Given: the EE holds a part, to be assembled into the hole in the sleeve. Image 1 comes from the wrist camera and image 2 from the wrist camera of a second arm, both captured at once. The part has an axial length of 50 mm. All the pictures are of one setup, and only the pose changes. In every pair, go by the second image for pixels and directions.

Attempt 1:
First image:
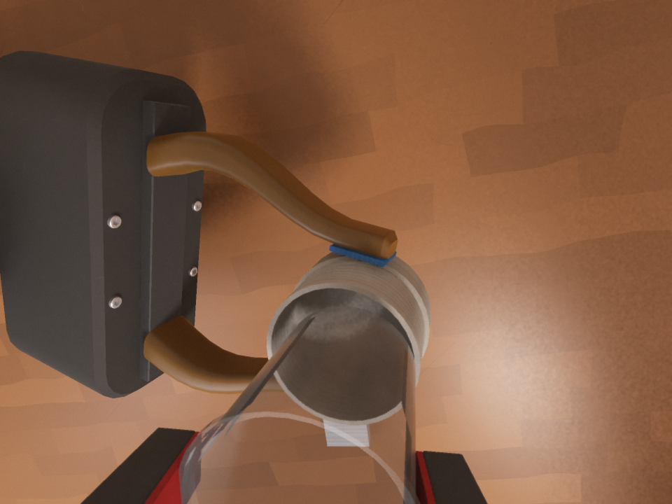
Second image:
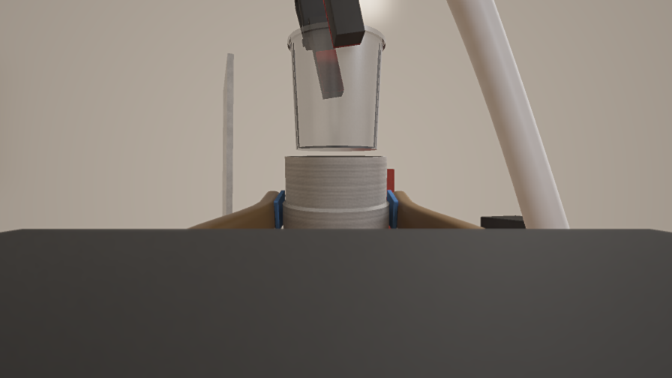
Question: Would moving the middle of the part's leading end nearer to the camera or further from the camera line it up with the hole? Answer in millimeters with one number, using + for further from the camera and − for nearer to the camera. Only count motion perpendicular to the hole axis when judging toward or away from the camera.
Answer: -3.6
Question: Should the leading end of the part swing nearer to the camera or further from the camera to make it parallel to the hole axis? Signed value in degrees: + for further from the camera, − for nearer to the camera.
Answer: 2
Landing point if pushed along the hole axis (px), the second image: (336, 156)
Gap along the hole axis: 3.1 mm

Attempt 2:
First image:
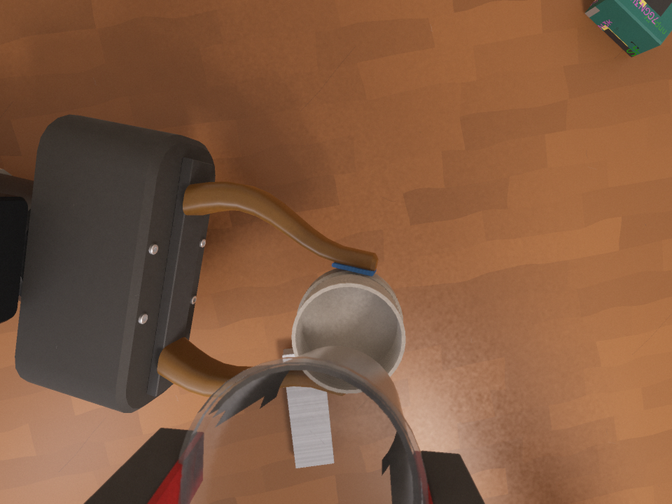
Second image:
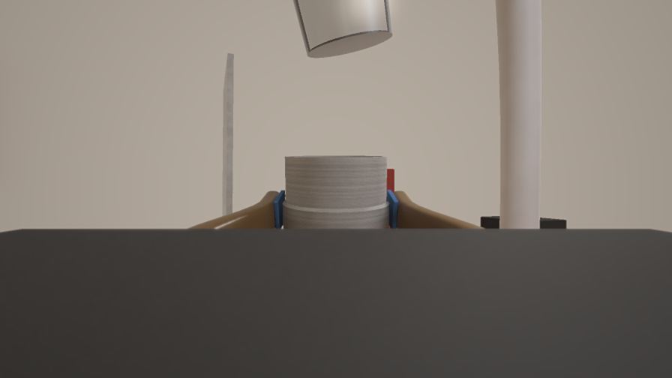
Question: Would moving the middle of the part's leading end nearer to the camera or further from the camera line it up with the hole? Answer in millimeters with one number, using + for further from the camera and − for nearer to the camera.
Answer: 1.2
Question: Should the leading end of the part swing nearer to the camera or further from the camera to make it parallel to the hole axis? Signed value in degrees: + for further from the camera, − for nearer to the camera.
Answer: -8
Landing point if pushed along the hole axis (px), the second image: (348, 156)
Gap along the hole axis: 50.0 mm

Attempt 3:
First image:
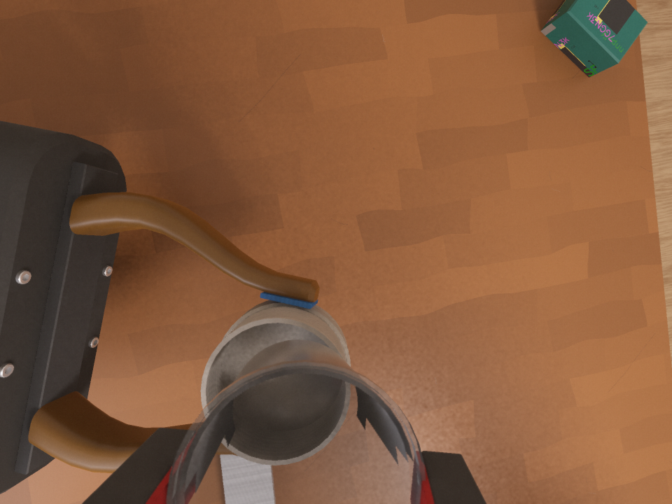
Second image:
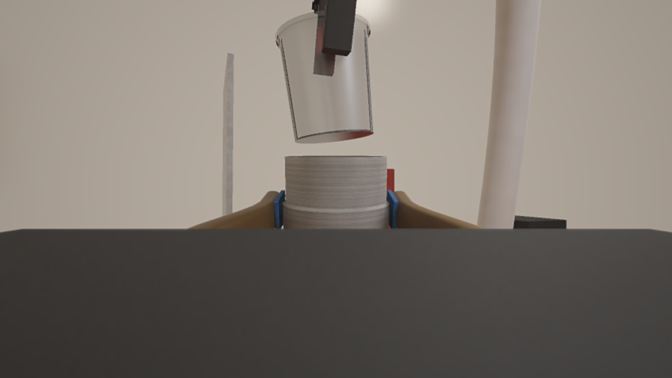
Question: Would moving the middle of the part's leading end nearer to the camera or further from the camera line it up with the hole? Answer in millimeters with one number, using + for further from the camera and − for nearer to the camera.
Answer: -7.2
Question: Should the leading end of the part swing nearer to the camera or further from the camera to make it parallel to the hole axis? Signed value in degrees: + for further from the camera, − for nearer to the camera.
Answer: 4
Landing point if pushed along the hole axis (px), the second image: (334, 156)
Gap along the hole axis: 9.0 mm

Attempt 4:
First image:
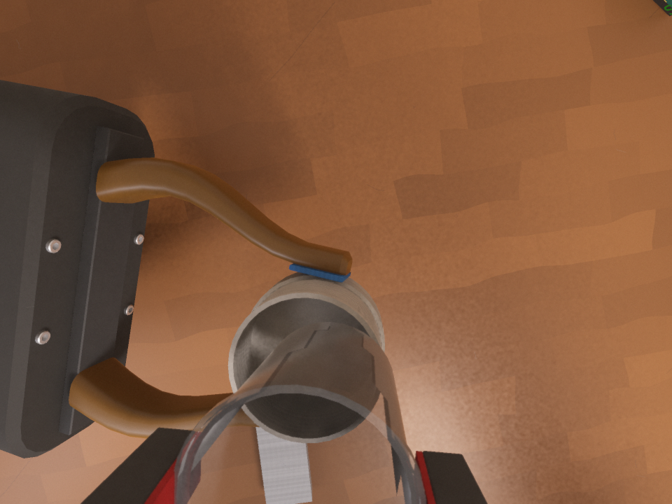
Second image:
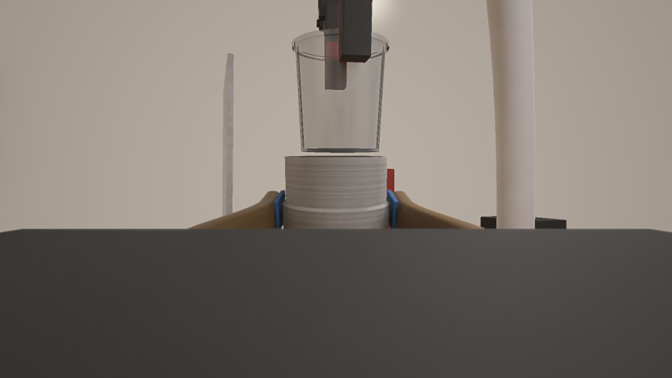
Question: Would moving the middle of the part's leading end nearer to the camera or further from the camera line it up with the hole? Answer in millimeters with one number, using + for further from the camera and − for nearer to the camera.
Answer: -8.3
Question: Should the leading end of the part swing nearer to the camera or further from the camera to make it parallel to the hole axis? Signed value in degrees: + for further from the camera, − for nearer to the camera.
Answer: -2
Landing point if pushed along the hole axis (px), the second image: (340, 156)
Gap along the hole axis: 2.5 mm

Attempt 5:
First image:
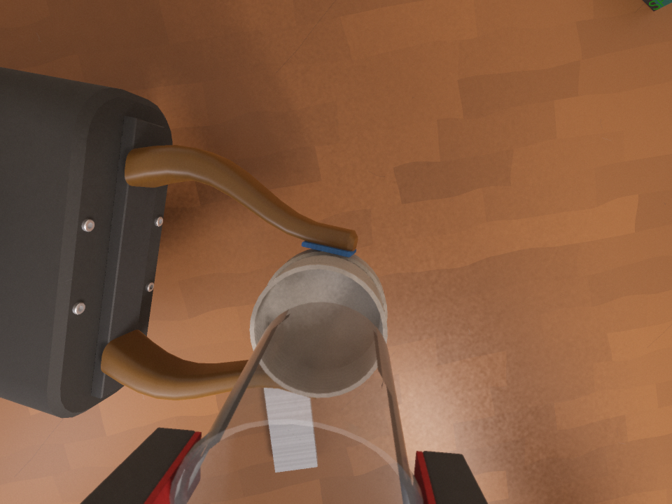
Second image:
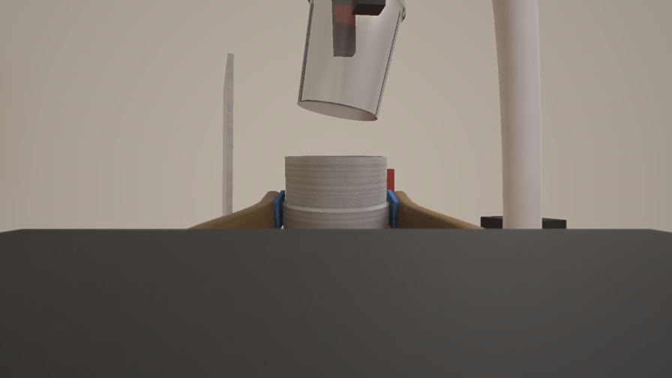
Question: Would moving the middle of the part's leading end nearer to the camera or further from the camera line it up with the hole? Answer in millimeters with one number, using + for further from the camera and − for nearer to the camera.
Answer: -3.9
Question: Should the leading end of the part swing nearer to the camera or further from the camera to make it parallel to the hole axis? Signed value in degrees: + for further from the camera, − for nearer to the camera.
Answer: 2
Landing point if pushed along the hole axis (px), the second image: (337, 156)
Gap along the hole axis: 21.2 mm

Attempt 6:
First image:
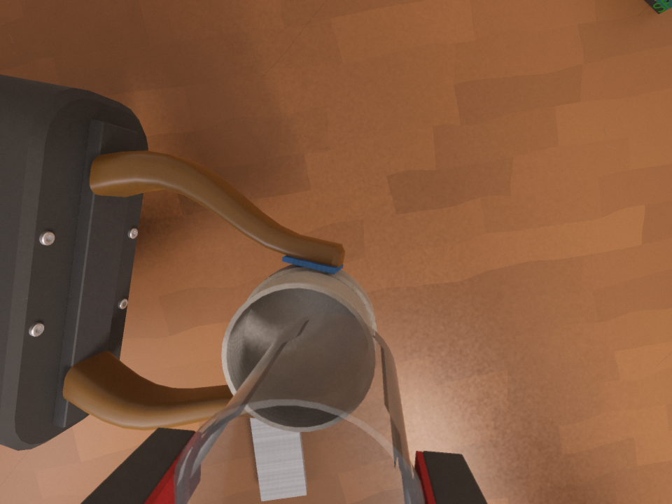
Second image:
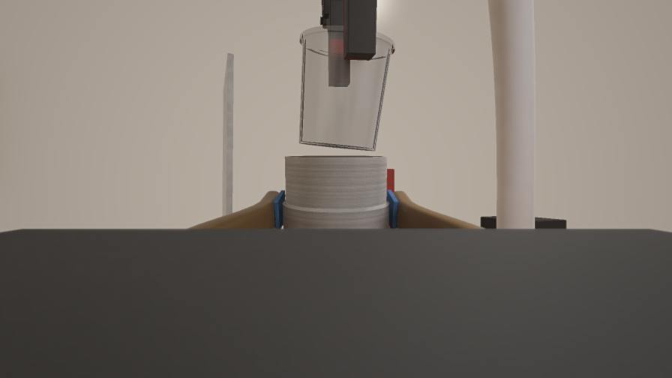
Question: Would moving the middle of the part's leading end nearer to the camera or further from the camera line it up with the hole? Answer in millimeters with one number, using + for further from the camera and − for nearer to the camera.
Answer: -10.9
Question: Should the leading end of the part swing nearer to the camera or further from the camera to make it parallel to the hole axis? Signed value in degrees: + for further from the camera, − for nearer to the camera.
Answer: -2
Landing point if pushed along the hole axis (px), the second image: (337, 155)
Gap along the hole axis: 4.6 mm
